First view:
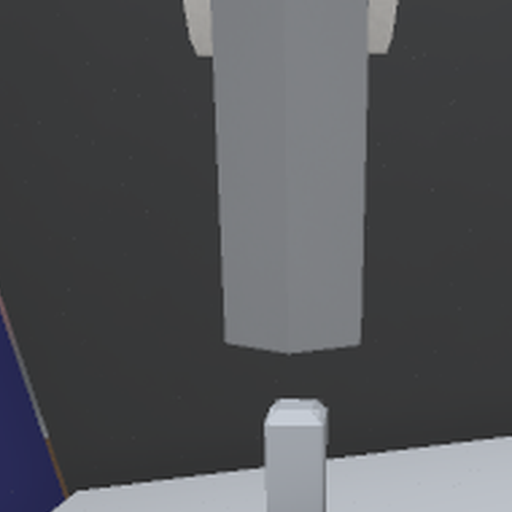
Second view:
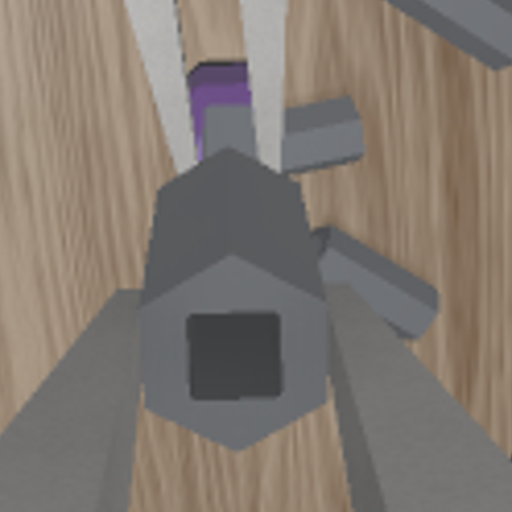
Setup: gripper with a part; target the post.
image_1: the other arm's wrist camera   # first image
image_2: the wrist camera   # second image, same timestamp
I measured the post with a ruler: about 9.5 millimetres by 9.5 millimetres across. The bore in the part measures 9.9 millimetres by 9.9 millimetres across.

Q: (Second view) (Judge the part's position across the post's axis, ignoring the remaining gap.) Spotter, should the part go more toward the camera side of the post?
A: No
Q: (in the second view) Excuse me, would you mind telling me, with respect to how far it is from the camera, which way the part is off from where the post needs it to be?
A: Too near the camera
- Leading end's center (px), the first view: [295, 336]
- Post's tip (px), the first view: [296, 404]
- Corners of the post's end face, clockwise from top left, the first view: [275, 397], [321, 397], [318, 412], [269, 411]
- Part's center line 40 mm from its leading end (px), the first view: [293, 29]
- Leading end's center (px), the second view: [230, 224]
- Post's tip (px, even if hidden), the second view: [233, 227]
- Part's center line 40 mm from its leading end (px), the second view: [233, 327]
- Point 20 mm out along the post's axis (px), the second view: [234, 270]
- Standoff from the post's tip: 11.9 mm
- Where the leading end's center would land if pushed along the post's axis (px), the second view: [229, 201]
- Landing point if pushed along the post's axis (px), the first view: [296, 412]
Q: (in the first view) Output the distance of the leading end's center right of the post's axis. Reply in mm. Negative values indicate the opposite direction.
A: 0.0
